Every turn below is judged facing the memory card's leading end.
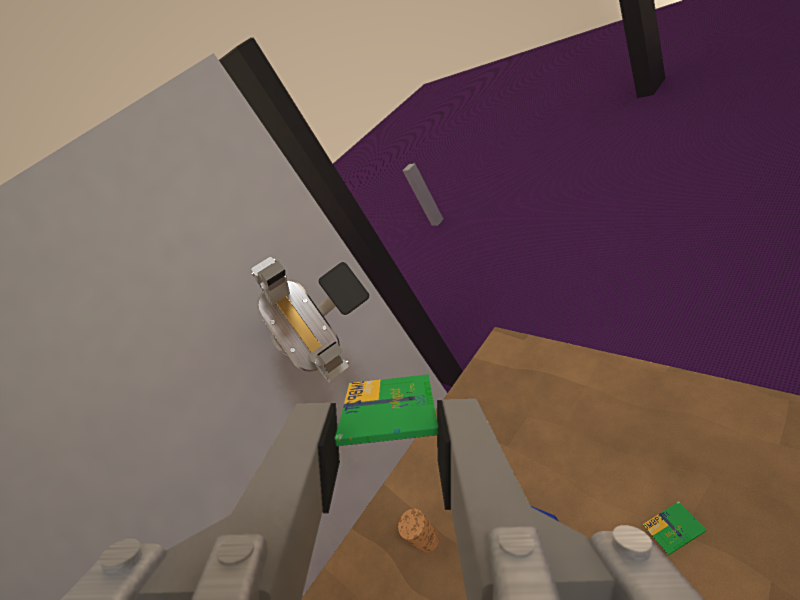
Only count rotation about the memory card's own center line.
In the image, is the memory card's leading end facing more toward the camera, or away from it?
Away
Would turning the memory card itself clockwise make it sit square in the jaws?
No
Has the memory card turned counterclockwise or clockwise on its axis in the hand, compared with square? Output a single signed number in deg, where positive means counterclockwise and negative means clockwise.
-5
